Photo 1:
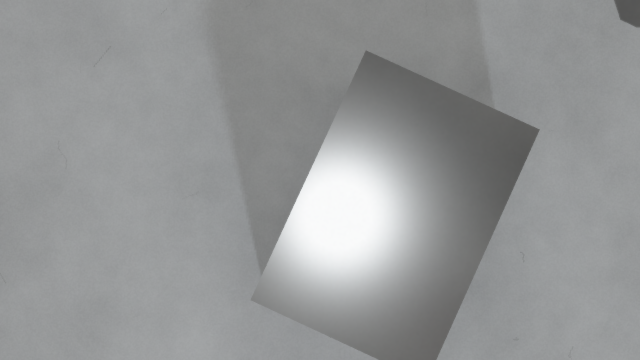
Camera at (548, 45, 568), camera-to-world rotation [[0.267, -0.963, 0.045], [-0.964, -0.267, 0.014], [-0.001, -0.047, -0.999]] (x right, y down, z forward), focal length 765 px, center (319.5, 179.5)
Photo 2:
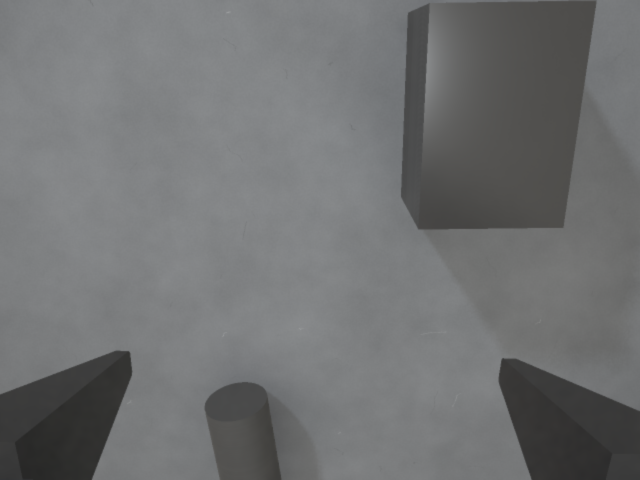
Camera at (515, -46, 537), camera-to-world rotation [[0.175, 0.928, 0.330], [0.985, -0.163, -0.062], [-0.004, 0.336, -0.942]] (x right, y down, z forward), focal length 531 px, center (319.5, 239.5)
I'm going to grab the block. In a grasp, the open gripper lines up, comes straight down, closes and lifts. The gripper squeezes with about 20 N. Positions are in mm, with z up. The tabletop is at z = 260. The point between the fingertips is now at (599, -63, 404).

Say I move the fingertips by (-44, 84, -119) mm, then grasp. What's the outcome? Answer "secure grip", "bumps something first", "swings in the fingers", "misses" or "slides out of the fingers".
secure grip

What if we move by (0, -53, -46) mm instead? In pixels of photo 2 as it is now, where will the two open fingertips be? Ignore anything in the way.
(37, 315) and (320, 320)

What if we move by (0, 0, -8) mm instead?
(140, 346) and (491, 353)

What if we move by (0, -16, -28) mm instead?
(113, 323) and (426, 329)

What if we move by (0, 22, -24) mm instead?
(220, 311) and (544, 318)

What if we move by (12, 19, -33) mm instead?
(224, 331) and (526, 337)
